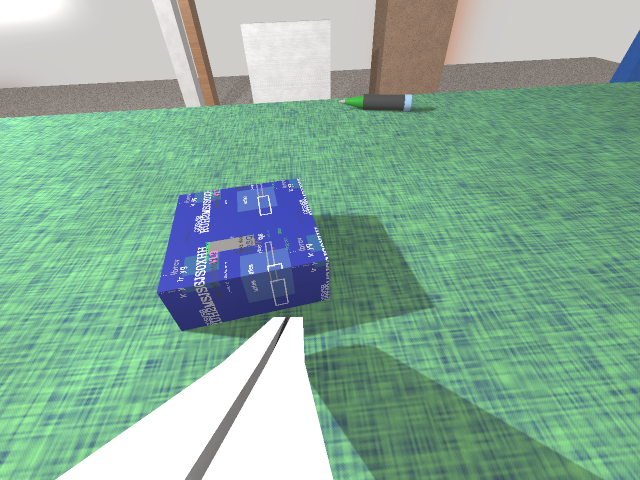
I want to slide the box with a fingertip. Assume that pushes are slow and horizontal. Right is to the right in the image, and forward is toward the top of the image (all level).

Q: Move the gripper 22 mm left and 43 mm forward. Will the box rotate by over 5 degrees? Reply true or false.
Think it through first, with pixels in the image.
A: The push goes from (289, 333) to (255, 264).
In the image, it goes mostly up.
The center of mass is at (248, 243). Projected to the push's height, it's at (249, 248).
The push's line passes through the center of mass.
Pushing up, through the center of mass, slides it with almost no turn.
Answer: false

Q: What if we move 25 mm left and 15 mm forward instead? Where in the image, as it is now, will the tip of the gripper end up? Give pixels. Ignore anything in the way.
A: (240, 305)

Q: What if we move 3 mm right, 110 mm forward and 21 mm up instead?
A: (303, 169)

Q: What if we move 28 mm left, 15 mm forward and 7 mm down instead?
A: (237, 314)
